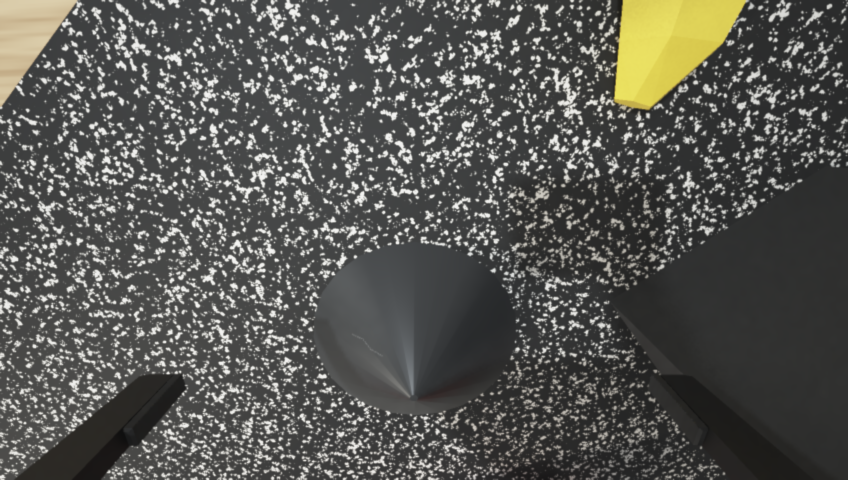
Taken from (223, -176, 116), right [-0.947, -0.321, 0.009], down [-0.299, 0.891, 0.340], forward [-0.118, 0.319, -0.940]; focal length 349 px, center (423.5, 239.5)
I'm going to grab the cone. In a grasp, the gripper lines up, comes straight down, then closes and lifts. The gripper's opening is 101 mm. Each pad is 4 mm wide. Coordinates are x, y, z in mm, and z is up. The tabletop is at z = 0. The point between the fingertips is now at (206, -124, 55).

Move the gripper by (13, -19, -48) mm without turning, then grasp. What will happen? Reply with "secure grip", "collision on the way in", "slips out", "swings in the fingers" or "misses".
misses
